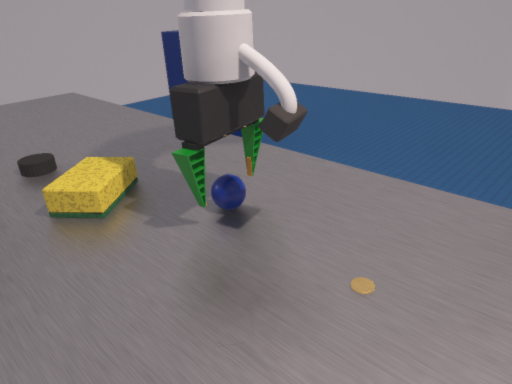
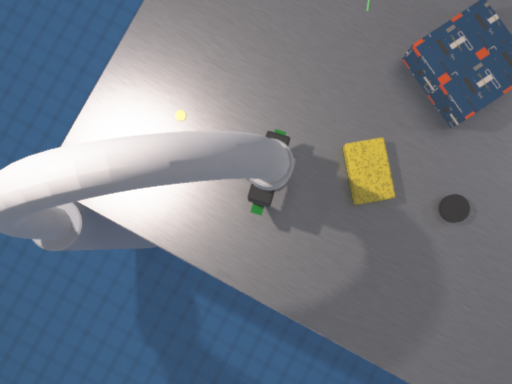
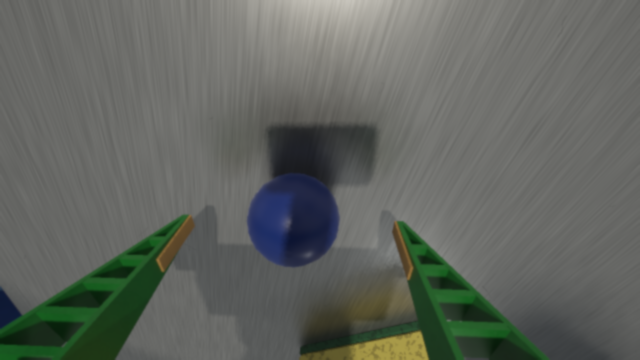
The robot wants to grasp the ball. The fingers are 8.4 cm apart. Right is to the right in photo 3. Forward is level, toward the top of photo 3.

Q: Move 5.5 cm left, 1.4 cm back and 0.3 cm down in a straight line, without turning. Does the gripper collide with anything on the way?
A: Yes.
